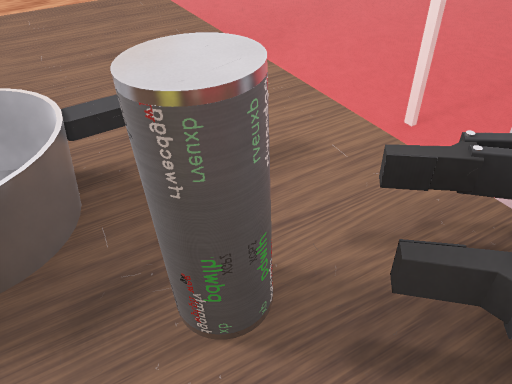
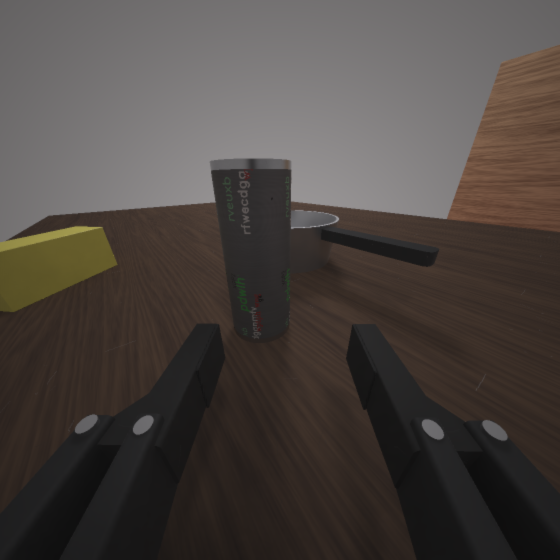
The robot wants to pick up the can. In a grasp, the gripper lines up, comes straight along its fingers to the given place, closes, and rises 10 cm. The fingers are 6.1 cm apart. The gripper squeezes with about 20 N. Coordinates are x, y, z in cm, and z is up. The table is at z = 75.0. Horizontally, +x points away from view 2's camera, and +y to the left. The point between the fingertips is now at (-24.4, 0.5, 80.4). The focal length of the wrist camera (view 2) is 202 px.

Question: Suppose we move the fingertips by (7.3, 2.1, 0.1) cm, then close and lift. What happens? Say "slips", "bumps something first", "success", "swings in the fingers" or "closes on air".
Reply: success
